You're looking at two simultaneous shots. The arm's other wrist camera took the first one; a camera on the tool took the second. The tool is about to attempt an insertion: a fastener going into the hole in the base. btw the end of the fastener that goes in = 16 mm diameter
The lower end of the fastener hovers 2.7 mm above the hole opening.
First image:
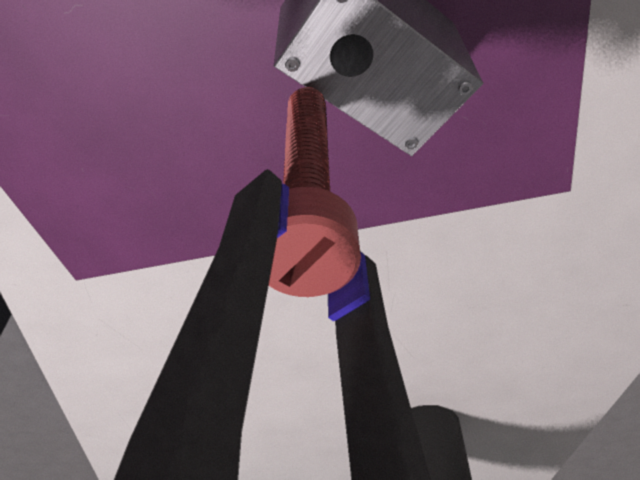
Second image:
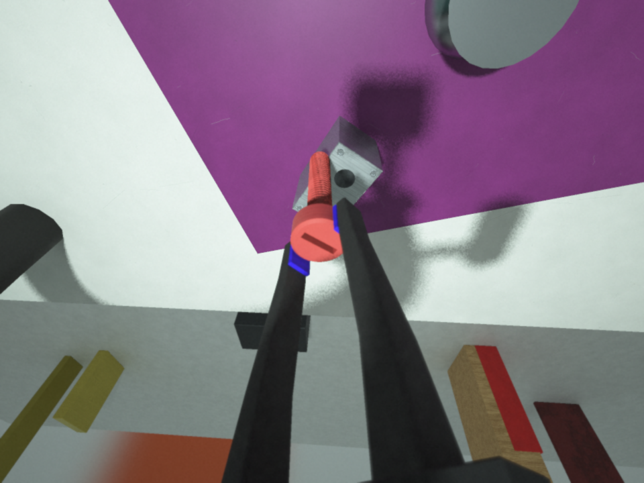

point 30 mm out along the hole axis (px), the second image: (344, 198)
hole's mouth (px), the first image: (351, 56)
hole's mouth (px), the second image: (344, 178)
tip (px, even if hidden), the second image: (320, 160)
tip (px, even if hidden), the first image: (307, 104)
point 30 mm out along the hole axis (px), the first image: (356, 92)
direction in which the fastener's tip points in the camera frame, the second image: [0.00, -0.65, 0.76]

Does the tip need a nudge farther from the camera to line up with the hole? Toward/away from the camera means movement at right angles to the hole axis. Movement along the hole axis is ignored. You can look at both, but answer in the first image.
no

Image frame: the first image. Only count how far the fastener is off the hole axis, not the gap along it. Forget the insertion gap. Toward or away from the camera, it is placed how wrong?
Too far away from the camera
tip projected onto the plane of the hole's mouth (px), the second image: (320, 159)
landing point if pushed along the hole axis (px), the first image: (307, 101)
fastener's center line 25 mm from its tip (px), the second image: (319, 175)

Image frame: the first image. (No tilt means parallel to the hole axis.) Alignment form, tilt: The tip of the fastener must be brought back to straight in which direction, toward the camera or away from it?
The tip must be brought back 3° toward the camera.

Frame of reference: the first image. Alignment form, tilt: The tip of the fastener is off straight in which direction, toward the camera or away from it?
The tip is off straight by 3° away from the camera.
